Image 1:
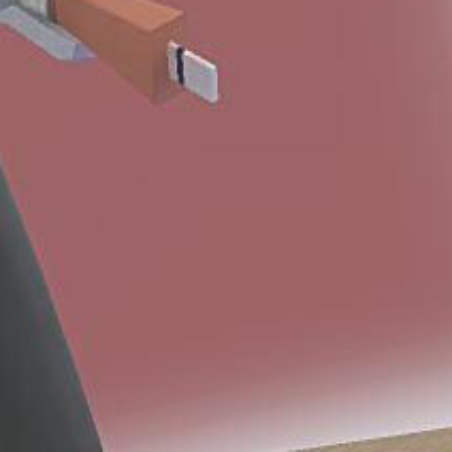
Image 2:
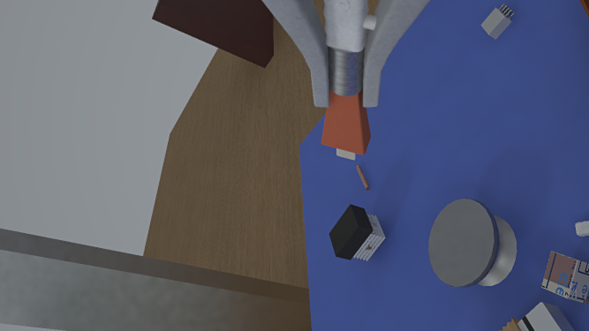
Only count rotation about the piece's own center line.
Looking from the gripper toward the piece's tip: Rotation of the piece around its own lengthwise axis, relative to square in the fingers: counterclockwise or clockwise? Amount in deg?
17° clockwise
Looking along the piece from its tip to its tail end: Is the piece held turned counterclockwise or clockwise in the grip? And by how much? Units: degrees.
17° counterclockwise
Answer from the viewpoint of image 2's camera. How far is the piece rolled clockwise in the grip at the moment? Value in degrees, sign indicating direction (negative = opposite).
+17
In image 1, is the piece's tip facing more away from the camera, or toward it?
Toward
